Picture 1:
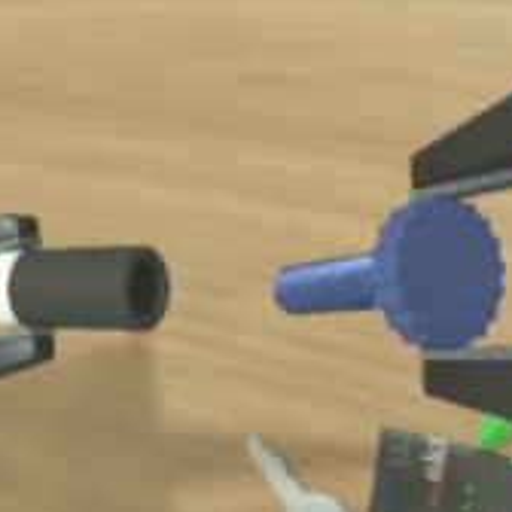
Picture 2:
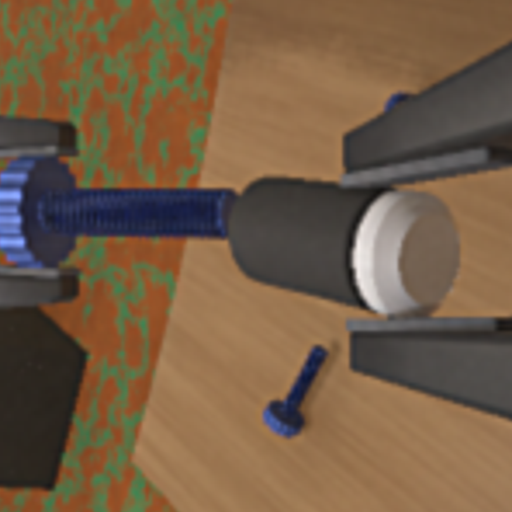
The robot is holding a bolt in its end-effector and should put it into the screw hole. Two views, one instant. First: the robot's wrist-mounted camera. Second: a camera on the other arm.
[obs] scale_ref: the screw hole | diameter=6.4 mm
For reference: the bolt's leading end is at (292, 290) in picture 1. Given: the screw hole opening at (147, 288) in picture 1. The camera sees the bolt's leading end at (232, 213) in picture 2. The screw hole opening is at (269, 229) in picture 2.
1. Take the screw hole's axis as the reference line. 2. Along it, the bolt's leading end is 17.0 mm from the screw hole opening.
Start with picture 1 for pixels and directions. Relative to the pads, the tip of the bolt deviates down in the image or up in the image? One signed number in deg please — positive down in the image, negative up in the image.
0

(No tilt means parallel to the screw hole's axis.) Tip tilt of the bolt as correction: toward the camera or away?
As correction, the tip should be tilted 30° toward the camera.

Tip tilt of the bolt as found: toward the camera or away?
As found, the tip is tilted 30° away from the camera.

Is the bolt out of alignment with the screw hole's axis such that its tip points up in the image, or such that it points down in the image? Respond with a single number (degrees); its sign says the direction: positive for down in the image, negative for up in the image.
+3

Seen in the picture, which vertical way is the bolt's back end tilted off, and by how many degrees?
Up, 3°

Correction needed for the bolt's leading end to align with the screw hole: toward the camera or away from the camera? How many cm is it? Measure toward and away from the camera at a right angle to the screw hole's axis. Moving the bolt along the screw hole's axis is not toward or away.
toward, 0.65 cm

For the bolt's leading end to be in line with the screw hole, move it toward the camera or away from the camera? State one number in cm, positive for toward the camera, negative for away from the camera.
+0.65
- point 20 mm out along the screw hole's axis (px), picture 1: (288, 288)
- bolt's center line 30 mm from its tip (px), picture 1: (450, 271)
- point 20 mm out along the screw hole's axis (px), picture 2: (172, 212)
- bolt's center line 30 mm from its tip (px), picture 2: (27, 211)
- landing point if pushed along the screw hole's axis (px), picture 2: (318, 228)
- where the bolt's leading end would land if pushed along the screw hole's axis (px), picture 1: (177, 289)
